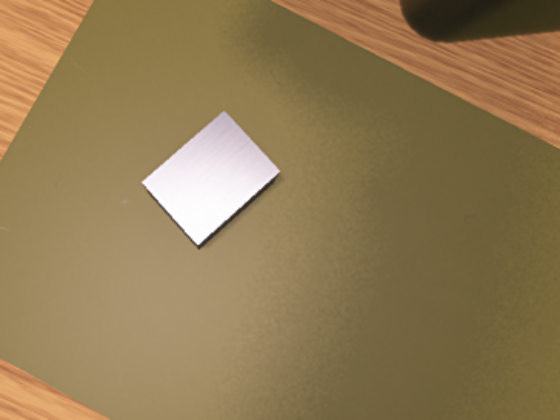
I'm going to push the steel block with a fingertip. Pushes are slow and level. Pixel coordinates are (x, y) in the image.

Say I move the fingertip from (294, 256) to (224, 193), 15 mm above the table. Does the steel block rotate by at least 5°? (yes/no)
no
